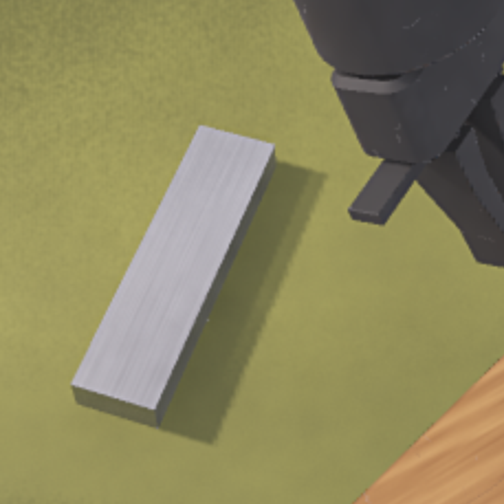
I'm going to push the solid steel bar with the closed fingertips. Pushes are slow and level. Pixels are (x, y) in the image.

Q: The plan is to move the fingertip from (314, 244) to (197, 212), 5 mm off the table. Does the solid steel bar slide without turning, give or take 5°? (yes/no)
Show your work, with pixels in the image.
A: In the image, it goes mostly left.
The center of mass is at (180, 268).
The push's line passes above the center of mass.
Pushing left, above the center of mass, turns it counterclockwise.
Answer: no
